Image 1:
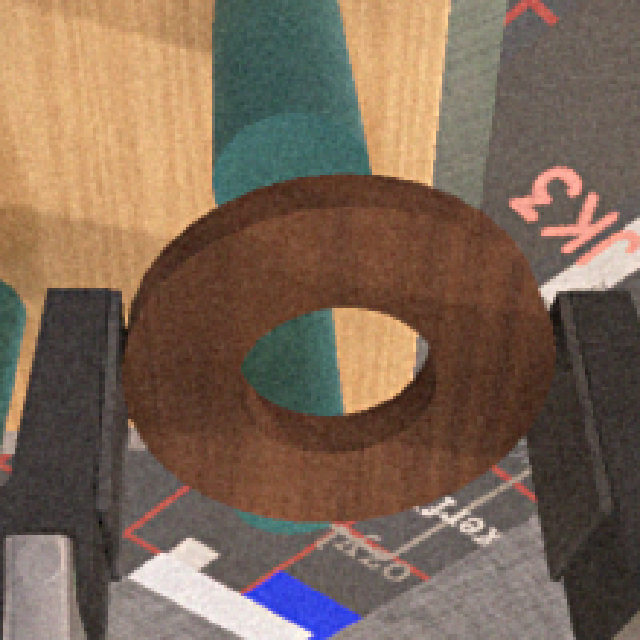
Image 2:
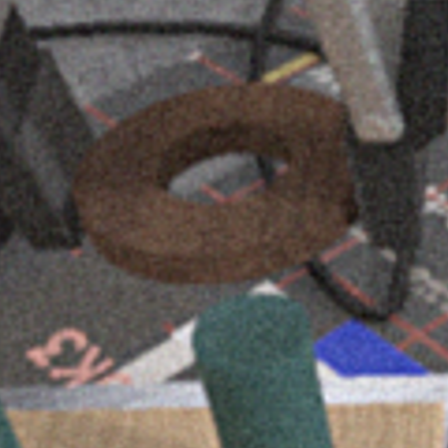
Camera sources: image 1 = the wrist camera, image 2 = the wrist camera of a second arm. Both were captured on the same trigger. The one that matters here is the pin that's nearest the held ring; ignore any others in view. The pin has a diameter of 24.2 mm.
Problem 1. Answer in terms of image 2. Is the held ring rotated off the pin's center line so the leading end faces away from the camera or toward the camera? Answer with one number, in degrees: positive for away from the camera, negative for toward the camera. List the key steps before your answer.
Leading end at (230, 192)
10 mm back along its center line: (220, 147)
If it were straight, that would be at (220, 147)
The difference has a component of 0.0 px toward the camera
At about 3.09 px/mm, that's 0.0 / 3.09 = 0.0 mm
Its tail end leans asin(0.0 / 10) = 0° that way
Answer: 0
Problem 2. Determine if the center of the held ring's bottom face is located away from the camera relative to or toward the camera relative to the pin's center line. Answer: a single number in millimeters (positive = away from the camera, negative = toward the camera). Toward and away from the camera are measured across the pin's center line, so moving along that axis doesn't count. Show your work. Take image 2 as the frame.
Image 2: leading end at (230, 192), pin at (249, 330)
Image 1: leading end at (332, 347), pin at (292, 184)
Let g be the gap along the axis, d the offset away from image 2's camera, and s the offset to the right in image 2
s ≈ 2.7 mm
In image 2 it looks 25.4 mm out along the axis: 0.76 g + 0.65 d = 25.4
In image 1 it looks 21.2 mm out along the axis: 0.55 g - 0.81 d - 0.19 s = 21.2
Solving: g = 35.6 mm, d = -2.6 mm
Answer: -2.6
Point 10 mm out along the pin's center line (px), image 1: (295, 222)
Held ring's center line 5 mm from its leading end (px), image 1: (335, 374)
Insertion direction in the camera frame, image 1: [0.00, -0.66, 0.75]
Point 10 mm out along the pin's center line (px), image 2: (240, 293)
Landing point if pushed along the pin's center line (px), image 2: (264, 335)
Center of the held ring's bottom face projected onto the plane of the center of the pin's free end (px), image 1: (314, 192)
